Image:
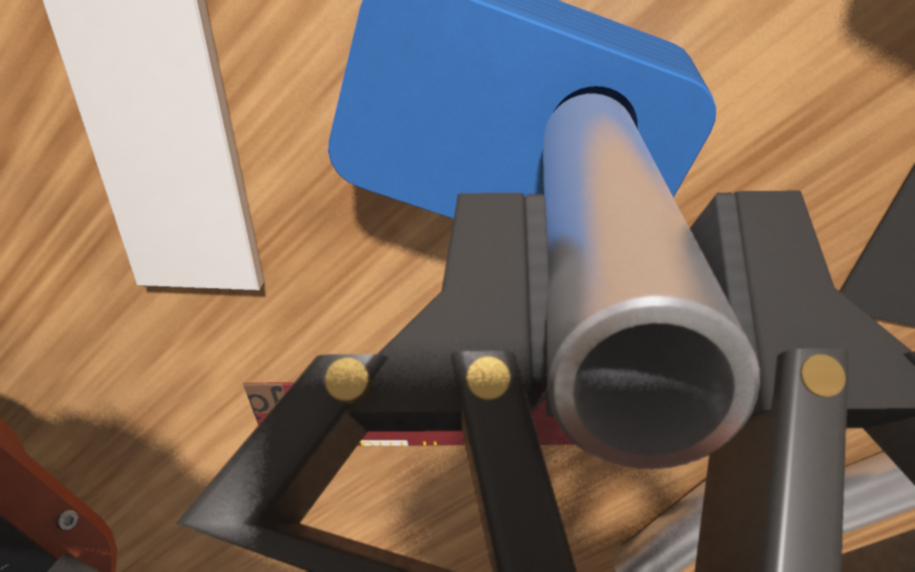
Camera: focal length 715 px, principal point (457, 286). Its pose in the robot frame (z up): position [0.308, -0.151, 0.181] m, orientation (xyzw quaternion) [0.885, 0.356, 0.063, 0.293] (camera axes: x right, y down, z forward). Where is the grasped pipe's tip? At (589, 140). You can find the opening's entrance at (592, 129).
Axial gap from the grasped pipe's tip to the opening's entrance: 10 mm
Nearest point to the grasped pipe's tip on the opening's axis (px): (595, 146)
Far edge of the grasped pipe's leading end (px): (595, 183)
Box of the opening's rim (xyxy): [548, 86, 637, 169]
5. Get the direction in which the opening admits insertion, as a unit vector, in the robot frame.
[0.00, 0.00, -1.00]
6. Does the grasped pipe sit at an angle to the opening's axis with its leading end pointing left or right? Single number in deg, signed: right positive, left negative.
-2
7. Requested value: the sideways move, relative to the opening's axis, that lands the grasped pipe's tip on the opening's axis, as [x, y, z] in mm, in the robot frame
[2.1, 0.0, 0.0]
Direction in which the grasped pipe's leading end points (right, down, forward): [0.10, -0.43, 0.90]
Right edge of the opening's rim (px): (637, 120)
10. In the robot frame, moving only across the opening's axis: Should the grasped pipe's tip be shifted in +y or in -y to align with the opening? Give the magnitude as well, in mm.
0 mm
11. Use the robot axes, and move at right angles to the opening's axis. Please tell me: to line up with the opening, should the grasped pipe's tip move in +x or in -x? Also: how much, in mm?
+x, 2 mm
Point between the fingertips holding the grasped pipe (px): (615, 221)
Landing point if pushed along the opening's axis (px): (586, 122)
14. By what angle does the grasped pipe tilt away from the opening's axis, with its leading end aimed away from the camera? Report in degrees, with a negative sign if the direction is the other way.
9
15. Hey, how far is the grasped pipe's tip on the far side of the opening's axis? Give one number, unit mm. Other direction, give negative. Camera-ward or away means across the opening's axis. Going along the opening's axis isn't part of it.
-2
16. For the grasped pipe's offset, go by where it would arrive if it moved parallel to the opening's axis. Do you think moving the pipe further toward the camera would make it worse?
Yes
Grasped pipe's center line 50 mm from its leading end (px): (610, 224)
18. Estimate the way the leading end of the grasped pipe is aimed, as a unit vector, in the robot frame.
[0.11, -0.11, -0.99]
